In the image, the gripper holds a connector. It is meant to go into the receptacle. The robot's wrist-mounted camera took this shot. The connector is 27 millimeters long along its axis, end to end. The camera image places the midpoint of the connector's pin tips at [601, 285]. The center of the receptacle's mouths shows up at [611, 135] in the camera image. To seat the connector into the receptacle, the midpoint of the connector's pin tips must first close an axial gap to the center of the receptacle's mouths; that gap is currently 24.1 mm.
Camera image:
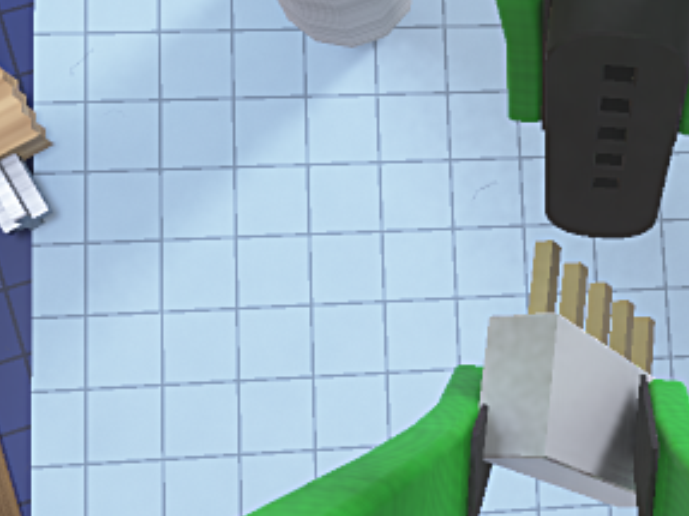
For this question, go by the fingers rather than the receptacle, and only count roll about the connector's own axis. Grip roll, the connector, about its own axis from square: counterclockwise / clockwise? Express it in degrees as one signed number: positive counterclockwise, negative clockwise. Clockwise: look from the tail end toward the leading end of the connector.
26

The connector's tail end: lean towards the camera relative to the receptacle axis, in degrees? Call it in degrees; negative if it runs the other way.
-3

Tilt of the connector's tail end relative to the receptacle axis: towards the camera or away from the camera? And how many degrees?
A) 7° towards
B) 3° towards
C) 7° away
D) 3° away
D

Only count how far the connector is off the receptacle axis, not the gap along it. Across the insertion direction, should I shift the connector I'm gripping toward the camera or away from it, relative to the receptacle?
I should shift it away from the camera.

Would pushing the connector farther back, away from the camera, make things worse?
No

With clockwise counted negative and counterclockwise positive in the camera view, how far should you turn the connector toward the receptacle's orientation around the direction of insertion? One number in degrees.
-26°

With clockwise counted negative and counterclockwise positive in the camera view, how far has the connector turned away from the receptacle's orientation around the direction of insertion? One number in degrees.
+26°

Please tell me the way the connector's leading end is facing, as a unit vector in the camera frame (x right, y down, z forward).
[0.07, -0.95, 0.31]

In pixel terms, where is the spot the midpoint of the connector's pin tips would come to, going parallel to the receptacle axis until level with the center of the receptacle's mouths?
[612, 128]
